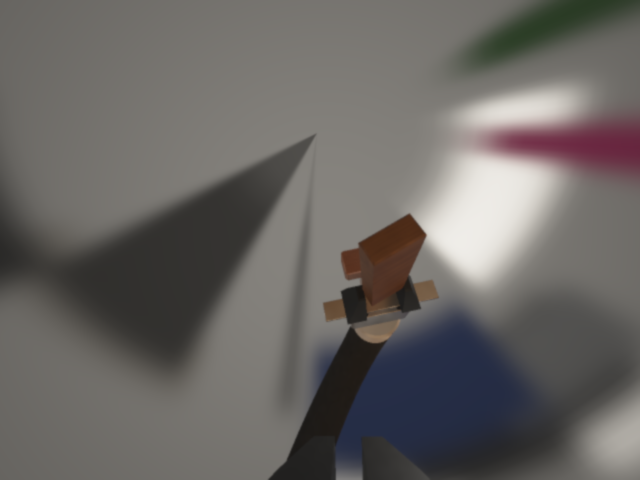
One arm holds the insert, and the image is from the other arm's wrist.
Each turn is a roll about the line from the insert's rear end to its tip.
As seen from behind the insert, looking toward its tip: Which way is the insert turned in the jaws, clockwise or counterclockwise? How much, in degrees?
Clockwise, 18 degrees
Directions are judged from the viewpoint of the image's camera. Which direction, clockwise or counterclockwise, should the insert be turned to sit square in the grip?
Clockwise
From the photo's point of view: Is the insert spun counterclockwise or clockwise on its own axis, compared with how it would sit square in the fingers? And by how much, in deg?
Counterclockwise, 18 degrees
